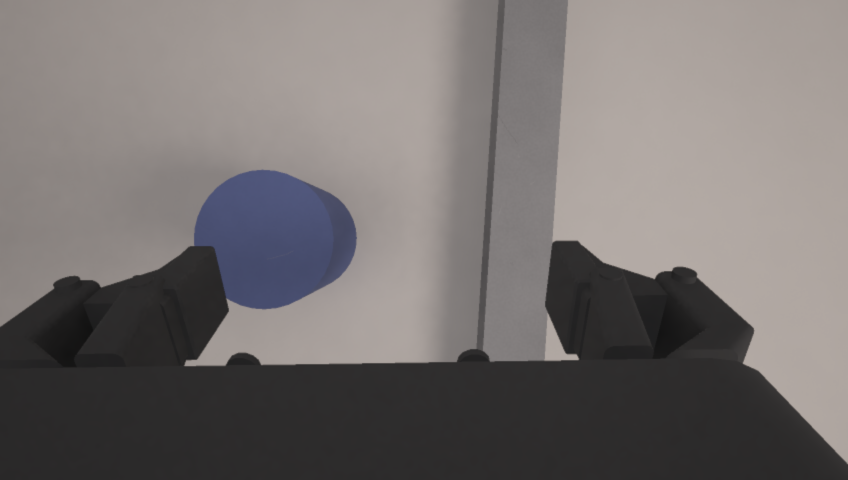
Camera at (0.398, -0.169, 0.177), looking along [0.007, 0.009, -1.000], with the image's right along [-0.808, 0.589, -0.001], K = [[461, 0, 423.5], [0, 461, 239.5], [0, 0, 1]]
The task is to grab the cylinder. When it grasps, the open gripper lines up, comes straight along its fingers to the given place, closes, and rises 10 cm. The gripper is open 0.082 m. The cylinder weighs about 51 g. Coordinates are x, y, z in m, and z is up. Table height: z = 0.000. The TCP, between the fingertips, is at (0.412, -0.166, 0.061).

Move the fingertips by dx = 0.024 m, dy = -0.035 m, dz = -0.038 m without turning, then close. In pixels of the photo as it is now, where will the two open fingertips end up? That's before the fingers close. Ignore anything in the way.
(152, 226) and (396, 222)

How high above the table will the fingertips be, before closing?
0.023 m

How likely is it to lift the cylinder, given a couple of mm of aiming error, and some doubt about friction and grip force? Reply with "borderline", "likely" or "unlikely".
likely
